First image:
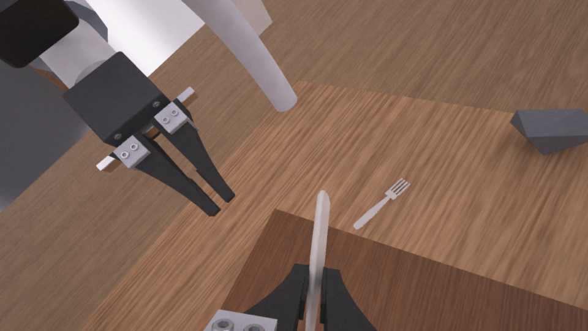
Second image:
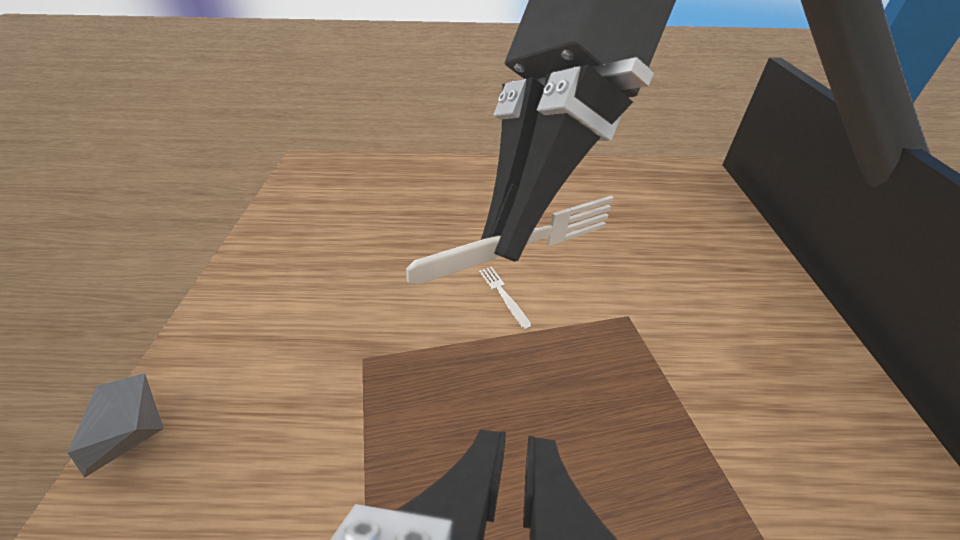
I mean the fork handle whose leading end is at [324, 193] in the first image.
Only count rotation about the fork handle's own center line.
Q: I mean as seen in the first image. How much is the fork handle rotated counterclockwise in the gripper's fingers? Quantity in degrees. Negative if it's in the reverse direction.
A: 24
